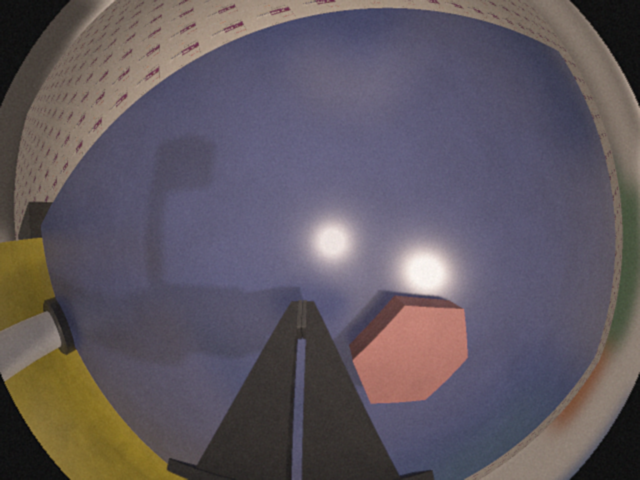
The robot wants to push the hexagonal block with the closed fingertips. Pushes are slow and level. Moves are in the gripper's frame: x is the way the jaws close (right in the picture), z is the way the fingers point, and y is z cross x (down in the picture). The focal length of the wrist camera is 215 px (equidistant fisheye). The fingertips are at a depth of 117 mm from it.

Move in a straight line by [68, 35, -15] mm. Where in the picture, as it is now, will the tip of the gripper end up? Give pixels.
[410, 351]

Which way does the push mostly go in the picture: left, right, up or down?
right

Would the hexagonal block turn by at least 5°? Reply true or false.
false
